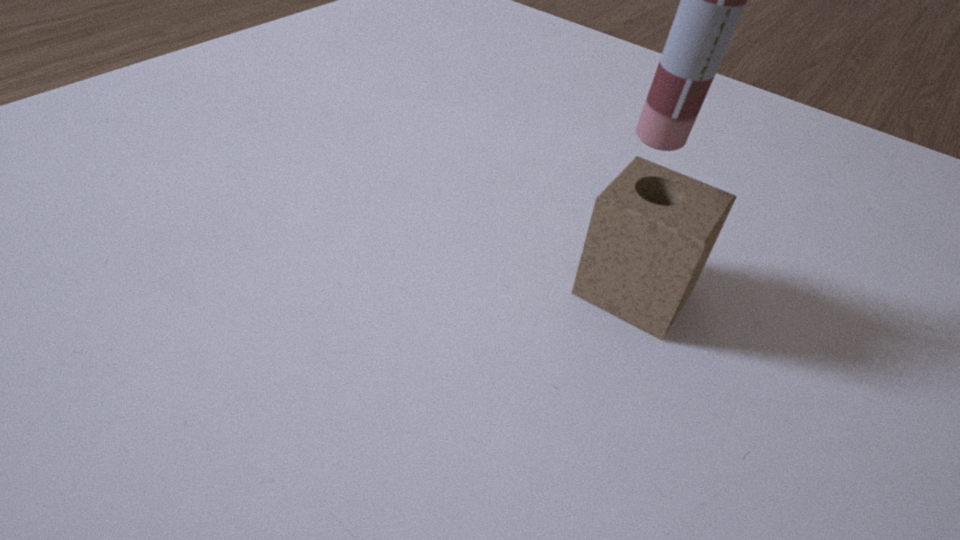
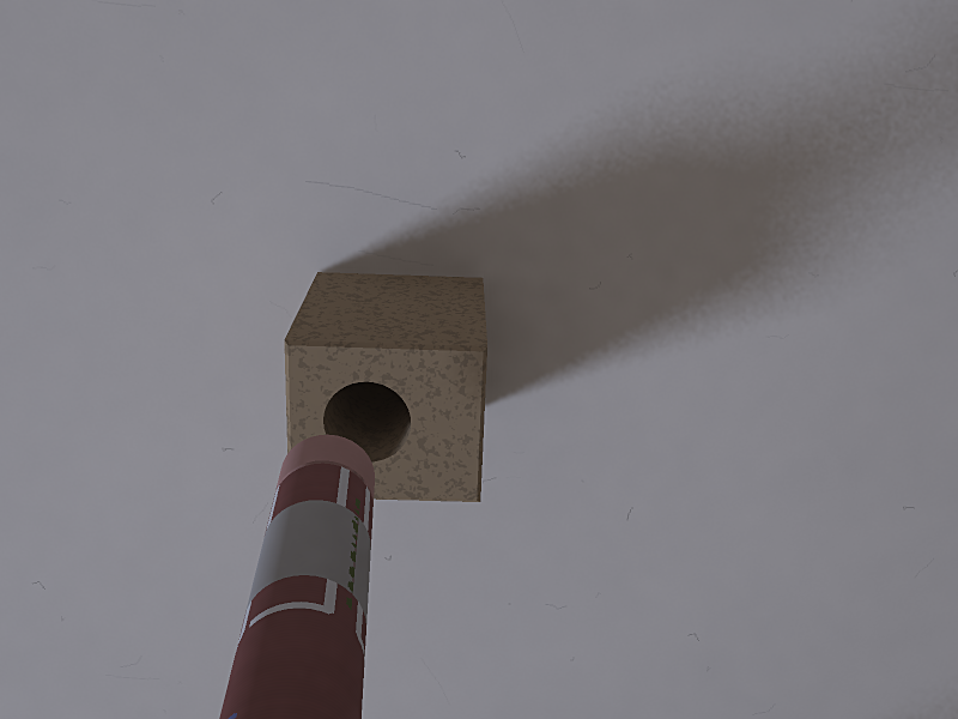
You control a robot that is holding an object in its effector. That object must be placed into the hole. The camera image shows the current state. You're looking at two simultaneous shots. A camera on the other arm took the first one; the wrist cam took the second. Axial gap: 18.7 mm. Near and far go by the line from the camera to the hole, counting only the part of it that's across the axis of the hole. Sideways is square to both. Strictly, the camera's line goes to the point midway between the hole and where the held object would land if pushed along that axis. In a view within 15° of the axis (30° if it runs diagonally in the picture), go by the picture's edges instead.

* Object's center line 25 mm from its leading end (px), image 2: [316, 551]
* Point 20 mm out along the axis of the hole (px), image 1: [677, 138]
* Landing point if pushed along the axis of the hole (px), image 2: [340, 429]
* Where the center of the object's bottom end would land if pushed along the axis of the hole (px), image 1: [643, 187]
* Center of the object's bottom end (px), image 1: [659, 138]
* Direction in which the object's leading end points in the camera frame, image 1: [-0.11, 0.69, 0.71]
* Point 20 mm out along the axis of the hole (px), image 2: [356, 470]
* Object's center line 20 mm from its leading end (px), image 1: [682, 79]
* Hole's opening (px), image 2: [367, 422]
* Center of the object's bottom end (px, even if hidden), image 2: [328, 474]
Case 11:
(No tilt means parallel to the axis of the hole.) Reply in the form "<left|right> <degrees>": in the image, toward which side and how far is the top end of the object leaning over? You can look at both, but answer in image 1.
right 3
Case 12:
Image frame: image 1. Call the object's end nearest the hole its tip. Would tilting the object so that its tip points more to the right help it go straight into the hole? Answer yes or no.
yes
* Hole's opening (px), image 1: [659, 190]
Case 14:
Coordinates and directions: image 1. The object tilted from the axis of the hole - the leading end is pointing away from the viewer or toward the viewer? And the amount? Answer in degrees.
1 degree away
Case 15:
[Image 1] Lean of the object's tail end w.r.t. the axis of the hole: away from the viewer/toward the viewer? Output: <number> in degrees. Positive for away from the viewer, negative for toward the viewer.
-1
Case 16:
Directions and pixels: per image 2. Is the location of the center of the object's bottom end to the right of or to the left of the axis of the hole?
Left
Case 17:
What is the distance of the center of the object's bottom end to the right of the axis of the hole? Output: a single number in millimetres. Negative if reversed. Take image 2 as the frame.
-4.5
